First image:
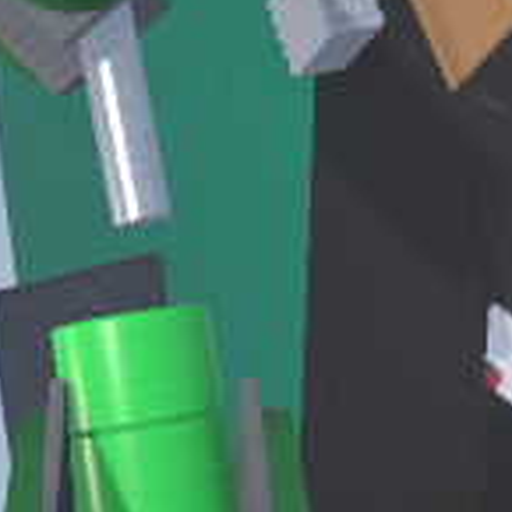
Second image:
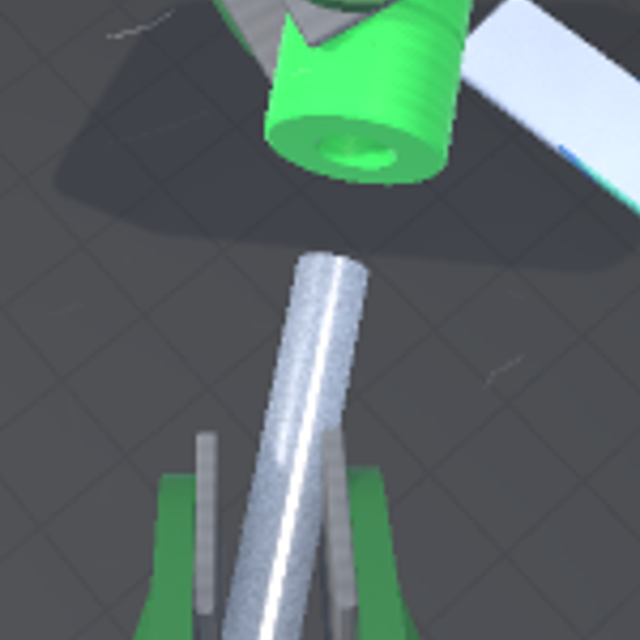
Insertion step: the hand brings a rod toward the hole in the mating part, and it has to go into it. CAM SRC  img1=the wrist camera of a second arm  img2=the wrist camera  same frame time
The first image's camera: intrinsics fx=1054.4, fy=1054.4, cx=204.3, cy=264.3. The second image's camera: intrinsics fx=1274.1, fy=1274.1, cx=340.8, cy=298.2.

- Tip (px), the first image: [142, 222]
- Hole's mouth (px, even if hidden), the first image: [129, 318]
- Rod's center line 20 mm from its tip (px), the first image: [106, 37]
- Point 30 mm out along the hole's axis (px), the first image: [85, 38]
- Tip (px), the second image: [333, 266]
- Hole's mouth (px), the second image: [354, 151]
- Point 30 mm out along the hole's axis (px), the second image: [293, 492]
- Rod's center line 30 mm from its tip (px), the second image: [265, 612]
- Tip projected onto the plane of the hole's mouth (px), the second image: [351, 163]
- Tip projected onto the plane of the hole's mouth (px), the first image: [157, 313]

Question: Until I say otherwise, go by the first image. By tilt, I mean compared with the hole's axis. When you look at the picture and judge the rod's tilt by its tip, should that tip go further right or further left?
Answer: The tip should go further left.

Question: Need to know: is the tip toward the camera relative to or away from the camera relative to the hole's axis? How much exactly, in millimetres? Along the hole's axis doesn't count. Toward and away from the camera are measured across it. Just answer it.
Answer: Away, 0.4 mm

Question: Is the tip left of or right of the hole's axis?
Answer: Right
